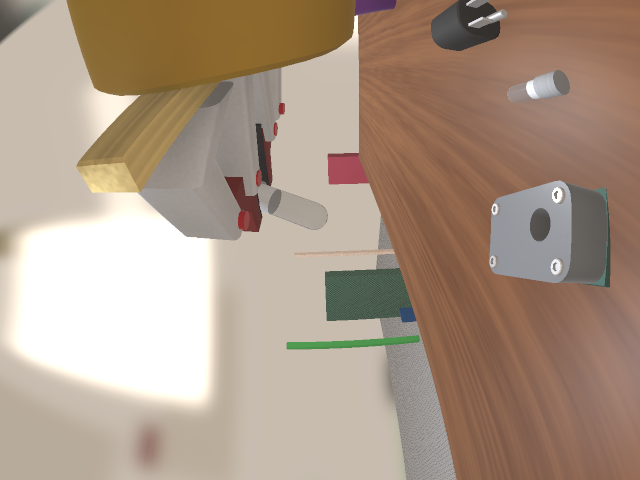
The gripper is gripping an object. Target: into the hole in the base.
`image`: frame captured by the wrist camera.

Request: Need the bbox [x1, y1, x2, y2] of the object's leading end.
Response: [323, 214, 329, 226]
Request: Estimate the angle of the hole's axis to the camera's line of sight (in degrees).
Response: 48°
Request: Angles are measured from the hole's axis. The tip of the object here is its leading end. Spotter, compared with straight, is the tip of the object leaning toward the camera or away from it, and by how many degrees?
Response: Toward the camera, 14°
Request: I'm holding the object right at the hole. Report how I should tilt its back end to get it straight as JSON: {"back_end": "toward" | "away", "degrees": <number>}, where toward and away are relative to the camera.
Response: {"back_end": "toward", "degrees": 14}
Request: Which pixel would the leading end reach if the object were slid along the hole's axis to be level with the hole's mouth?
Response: [530, 239]
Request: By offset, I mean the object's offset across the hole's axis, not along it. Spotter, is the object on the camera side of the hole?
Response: No
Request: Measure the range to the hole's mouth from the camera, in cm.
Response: 11.7 cm
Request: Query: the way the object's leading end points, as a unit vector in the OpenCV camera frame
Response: [0.91, 0.36, -0.22]
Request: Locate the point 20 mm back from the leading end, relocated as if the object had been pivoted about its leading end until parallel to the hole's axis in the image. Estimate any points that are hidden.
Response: [264, 216]
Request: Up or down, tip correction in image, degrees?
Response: Up 15°
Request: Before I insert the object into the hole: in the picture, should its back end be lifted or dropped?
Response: Dropped
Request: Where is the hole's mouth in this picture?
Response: [539, 224]
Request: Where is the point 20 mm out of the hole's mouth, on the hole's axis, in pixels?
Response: [498, 218]
